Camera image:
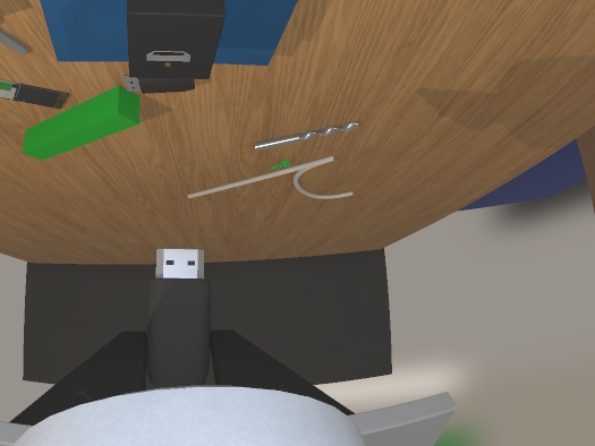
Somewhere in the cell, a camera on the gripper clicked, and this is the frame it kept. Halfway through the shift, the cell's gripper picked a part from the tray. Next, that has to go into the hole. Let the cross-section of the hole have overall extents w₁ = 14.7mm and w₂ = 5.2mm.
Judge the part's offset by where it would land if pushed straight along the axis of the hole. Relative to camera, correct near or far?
Far
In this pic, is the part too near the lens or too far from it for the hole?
Too near
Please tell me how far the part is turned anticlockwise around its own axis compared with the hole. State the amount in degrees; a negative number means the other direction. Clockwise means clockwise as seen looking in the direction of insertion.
2
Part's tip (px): [180, 249]
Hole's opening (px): [168, 56]
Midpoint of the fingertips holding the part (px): [177, 335]
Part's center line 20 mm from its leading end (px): [178, 316]
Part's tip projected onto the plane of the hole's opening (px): [176, 50]
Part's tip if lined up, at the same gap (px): [171, 251]
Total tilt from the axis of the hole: 2 degrees
